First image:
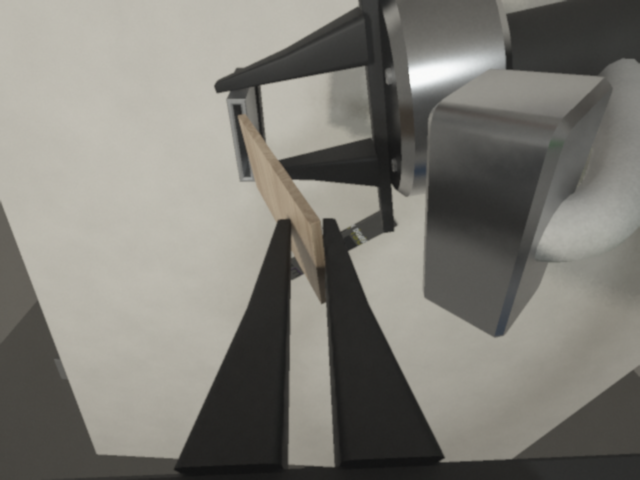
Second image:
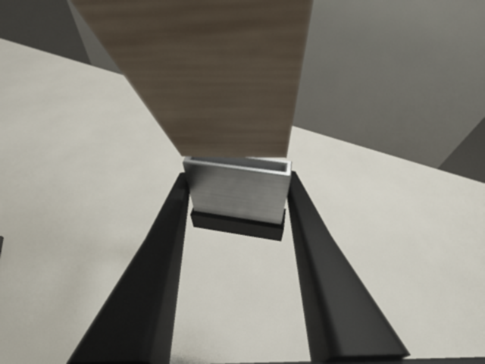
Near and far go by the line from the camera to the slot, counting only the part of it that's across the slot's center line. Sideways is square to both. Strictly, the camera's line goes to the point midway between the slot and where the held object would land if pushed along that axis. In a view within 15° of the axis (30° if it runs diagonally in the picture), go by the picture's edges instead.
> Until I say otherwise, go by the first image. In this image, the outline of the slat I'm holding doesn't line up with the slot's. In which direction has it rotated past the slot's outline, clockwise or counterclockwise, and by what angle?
Counterclockwise, 6°.

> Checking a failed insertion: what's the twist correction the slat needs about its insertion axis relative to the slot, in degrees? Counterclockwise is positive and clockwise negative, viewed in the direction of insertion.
-6°

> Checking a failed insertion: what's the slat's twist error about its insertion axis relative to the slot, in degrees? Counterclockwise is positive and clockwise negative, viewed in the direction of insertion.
6°

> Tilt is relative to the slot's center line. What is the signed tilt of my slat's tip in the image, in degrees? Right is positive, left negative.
-21°

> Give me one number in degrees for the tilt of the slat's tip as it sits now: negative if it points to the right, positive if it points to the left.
+21°

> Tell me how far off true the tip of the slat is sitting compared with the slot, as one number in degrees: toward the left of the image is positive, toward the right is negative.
21°

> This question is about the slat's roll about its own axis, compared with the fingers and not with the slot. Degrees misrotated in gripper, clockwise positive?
-6°

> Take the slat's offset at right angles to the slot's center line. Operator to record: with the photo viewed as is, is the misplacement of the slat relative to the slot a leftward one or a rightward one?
Rightward
